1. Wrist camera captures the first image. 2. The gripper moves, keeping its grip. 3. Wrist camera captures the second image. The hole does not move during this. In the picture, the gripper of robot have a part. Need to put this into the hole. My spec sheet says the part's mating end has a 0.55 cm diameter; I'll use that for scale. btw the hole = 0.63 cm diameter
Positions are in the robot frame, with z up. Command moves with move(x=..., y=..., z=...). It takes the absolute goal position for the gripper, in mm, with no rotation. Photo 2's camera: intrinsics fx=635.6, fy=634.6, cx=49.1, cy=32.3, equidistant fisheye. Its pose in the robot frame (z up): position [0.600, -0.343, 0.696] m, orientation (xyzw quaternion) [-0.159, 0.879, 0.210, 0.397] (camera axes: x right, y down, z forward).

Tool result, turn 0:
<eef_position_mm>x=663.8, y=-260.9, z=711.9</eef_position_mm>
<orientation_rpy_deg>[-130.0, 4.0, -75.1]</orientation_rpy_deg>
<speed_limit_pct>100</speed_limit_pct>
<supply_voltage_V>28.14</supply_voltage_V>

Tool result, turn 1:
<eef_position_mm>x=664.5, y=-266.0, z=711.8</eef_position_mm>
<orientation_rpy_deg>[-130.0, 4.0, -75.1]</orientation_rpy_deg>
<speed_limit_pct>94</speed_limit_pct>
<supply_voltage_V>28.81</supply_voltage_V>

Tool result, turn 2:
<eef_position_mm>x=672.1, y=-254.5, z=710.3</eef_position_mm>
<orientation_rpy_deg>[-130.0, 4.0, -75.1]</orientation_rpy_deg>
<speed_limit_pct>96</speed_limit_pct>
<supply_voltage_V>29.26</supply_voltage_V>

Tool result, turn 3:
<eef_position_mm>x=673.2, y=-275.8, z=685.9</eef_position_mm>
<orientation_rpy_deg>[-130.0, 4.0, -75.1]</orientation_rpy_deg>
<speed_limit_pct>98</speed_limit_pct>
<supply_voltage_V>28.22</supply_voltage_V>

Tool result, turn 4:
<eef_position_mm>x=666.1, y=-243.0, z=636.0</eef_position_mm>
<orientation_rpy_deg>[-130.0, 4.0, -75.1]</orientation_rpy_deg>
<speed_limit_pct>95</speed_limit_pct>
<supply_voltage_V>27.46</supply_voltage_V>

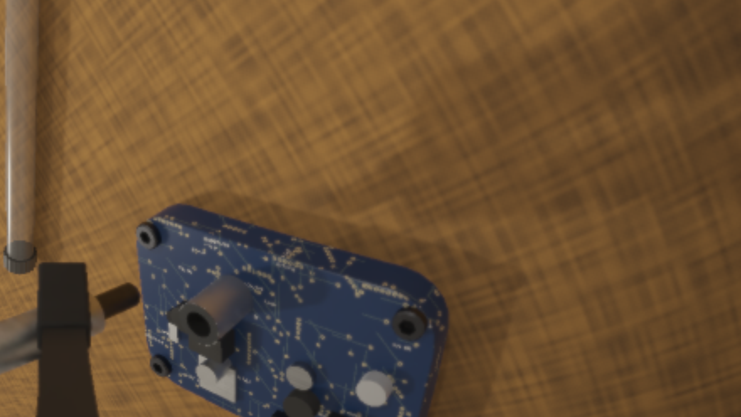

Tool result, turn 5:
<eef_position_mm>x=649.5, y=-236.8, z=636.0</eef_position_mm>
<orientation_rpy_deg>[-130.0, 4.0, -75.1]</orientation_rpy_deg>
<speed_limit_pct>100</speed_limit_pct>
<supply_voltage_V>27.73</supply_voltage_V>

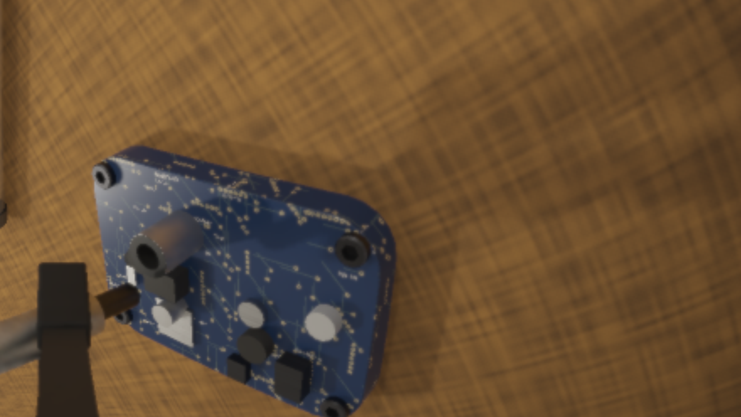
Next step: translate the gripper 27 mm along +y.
move(x=649.5, y=-209.8, z=636.0)
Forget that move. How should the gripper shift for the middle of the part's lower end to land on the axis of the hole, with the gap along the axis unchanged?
move(x=651.3, y=-244.6, z=636.0)
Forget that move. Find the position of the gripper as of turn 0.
x=663.8, y=-260.9, z=711.9
